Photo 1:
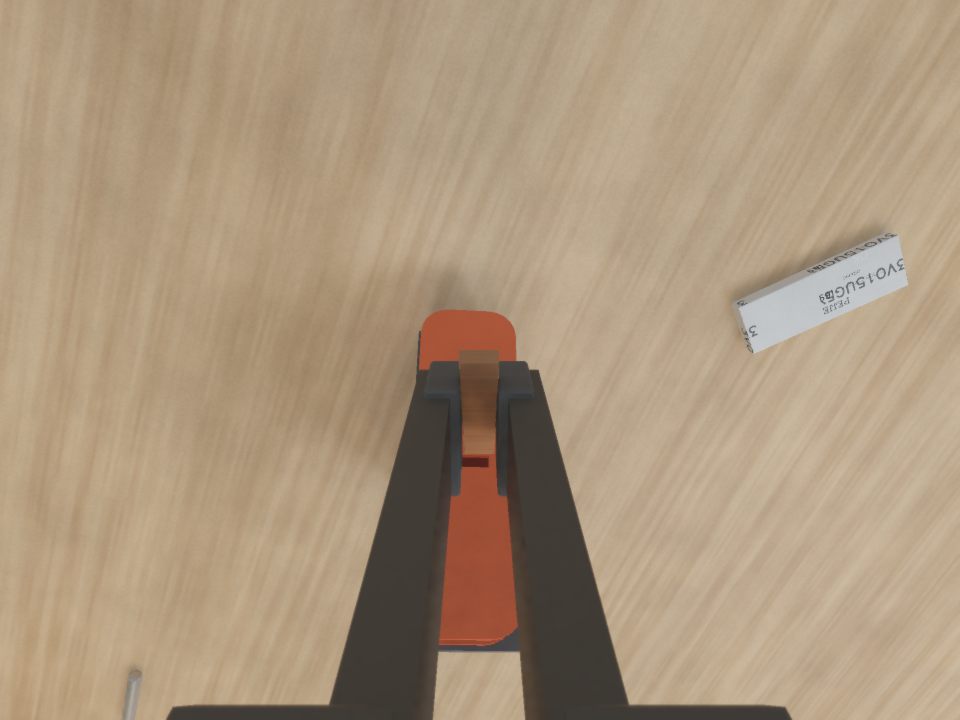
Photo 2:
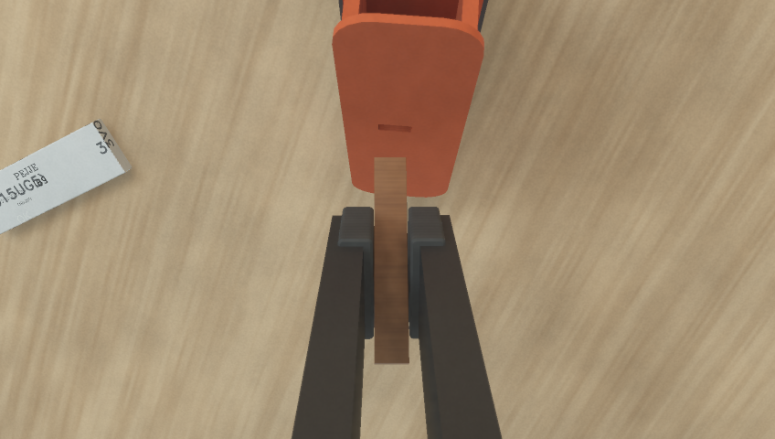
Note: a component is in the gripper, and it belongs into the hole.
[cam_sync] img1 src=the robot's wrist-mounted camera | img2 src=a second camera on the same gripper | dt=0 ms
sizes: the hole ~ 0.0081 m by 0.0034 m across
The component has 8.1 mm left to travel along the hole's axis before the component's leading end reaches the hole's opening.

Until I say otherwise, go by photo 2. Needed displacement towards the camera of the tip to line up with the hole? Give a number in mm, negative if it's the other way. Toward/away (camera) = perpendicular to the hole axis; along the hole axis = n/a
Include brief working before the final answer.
Photo 2: tip at (390, 159), hole at (394, 128)
Photo 1: tip at (479, 448), hole at (474, 461)
Let g be the gap along the axis, d the offset away from photo 2's camera, and s the offset to the right in photo 2
s ≈ -0.5 mm
In photo 2 it looks 7.6 mm out along the axis: 0.91 g + 0.42 d = 7.6
In photo 1 it looks 3.5 mm out along the axis: 0.35 g + 0.92 d - 0.17 s = 3.5
Solving: g = 8.1 mm, d = 0.6 mm
So: 0.6

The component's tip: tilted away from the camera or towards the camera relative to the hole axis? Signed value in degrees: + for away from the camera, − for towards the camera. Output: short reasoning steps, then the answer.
If it were straight, the component would be seen about 68° from end-on
It's seen about 68° from end-on
Its tail end leans 68 - 68 = 0°
So: 0
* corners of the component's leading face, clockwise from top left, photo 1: (464, 442), (493, 442), (493, 453), (464, 453)
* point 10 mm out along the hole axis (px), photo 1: (477, 447)
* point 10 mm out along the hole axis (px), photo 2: (391, 166)
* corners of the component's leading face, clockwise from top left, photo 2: (374, 157), (406, 157), (405, 161), (374, 162)
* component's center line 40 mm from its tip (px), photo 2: (391, 324)
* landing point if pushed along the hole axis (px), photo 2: (392, 129)
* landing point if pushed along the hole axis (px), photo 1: (476, 459)
